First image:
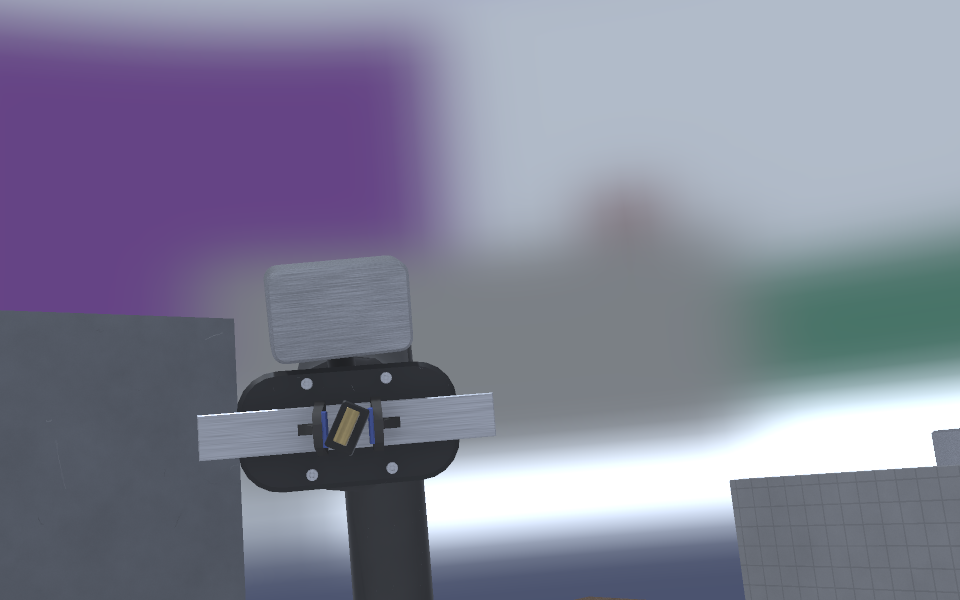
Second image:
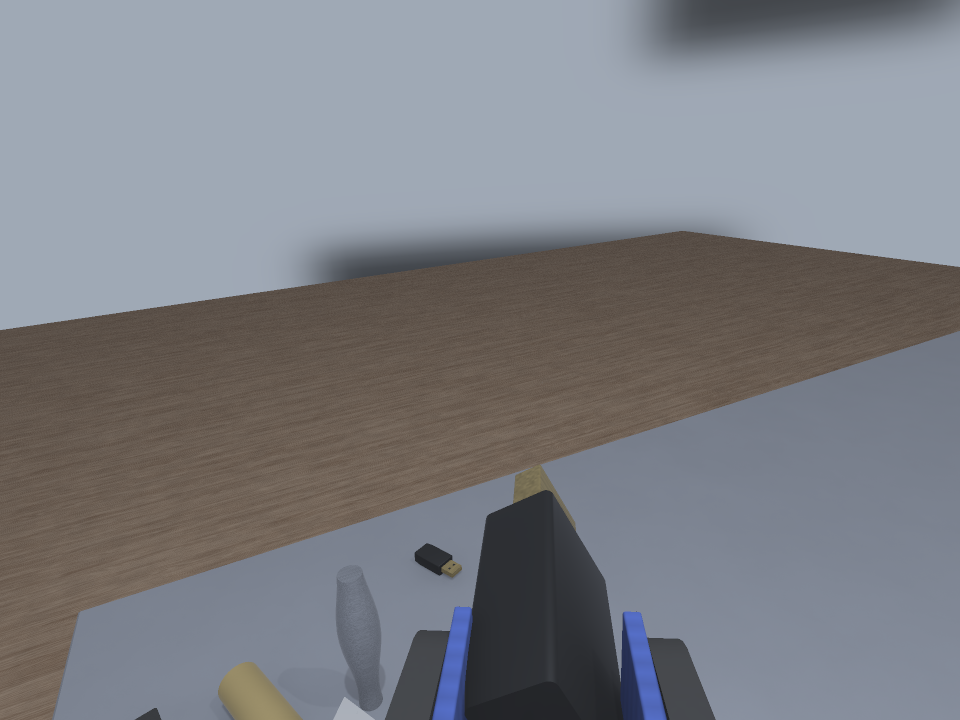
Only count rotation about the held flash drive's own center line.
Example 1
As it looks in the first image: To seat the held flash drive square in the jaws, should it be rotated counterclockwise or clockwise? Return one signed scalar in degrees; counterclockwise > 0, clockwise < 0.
+27.1

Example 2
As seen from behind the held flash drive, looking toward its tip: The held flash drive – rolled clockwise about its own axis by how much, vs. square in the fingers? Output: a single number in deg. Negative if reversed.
-27.1

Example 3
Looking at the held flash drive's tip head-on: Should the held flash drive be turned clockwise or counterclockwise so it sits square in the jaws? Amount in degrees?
27.1° counterclockwise

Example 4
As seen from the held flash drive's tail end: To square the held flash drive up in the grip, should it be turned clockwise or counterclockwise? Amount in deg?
27.1° clockwise
